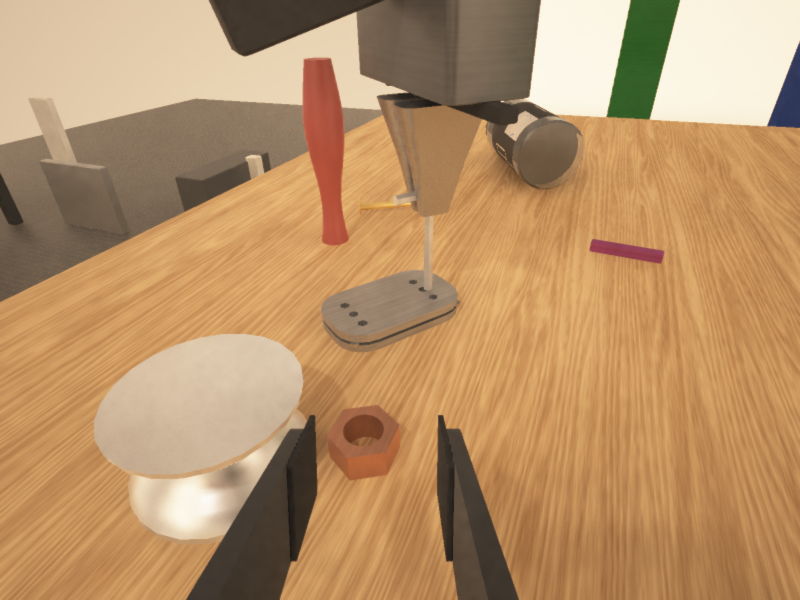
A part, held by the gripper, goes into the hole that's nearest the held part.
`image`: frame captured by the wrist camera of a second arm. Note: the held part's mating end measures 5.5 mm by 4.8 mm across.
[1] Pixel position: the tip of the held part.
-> (427, 288)
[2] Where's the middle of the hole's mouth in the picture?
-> (422, 289)
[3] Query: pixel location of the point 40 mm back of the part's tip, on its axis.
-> (428, 227)
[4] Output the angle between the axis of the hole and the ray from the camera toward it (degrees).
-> 59°
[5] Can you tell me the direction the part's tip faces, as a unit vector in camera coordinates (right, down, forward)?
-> [0.02, 0.84, 0.54]
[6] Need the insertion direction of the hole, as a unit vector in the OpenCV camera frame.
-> [0.02, 0.84, 0.54]
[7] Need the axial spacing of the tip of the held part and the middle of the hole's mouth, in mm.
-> 1 mm
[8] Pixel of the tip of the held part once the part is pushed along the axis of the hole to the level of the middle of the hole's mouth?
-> (427, 290)
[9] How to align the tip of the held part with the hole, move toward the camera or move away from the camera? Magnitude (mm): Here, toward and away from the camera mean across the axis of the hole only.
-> away, 1 mm
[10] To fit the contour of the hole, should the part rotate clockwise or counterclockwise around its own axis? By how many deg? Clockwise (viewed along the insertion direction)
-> Unclear from this view: somewhere between 6° clockwise and 44° counterclockwise. A closer look or another angle would help.
